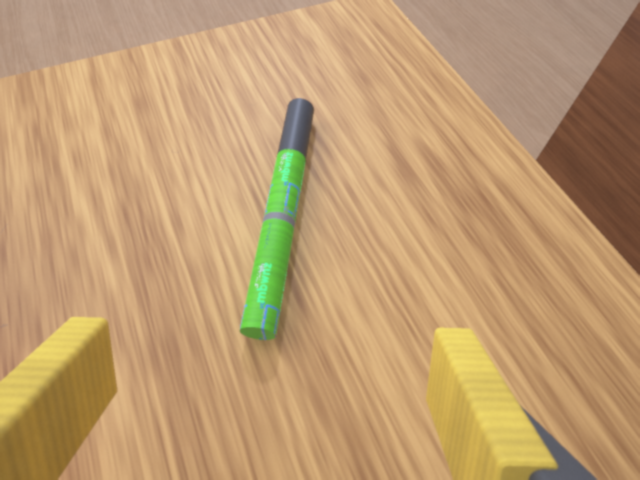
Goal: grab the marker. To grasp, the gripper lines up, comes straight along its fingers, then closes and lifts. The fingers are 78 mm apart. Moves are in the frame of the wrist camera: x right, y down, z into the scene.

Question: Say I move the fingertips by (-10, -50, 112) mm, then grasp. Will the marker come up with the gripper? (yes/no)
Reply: yes

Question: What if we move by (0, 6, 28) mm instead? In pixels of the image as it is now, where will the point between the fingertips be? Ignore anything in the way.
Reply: (282, 354)

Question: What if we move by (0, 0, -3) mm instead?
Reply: (270, 364)

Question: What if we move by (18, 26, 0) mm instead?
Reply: (345, 467)

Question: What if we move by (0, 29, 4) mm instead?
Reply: (273, 468)
